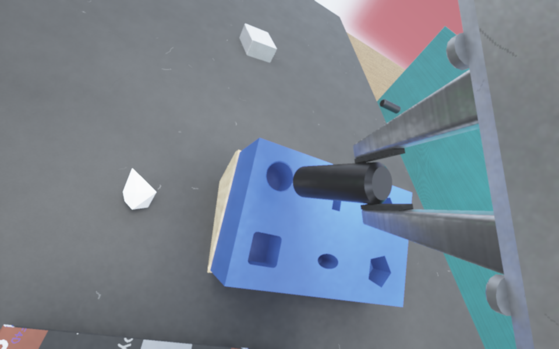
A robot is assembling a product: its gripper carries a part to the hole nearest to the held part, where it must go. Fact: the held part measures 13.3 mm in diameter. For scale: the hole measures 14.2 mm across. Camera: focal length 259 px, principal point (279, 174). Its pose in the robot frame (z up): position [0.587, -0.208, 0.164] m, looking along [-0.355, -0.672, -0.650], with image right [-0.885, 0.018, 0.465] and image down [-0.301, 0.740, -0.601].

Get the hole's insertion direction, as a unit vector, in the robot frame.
[0.02, -0.51, -0.86]
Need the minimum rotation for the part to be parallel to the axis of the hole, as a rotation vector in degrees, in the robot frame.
[4, 9, -5]
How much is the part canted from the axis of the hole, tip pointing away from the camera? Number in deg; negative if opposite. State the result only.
-7
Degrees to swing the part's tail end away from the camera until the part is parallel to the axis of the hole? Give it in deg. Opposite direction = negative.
-7
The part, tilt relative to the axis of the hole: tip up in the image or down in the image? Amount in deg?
up, 9 degrees
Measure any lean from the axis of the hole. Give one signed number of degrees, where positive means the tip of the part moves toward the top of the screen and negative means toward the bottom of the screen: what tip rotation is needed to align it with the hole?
-9
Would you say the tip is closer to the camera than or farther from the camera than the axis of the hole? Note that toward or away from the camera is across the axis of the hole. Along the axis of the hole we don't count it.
farther
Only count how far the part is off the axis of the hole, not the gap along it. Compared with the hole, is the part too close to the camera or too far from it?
Too far
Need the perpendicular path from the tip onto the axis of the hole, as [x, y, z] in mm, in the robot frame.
[4.2, -2.7, 1.7]
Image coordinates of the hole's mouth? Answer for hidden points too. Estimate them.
(280, 176)
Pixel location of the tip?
(303, 181)
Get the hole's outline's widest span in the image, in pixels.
29 px
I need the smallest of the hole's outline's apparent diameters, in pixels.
26 px
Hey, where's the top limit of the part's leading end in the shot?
(301, 170)
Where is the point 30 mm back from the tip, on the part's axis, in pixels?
(360, 182)
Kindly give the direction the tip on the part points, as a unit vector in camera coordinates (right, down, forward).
[-0.56, 0.01, 0.83]
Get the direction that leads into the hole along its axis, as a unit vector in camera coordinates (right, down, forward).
[-0.42, 0.13, 0.90]
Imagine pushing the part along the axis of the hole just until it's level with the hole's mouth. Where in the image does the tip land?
(286, 185)
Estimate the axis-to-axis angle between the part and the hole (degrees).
11 degrees
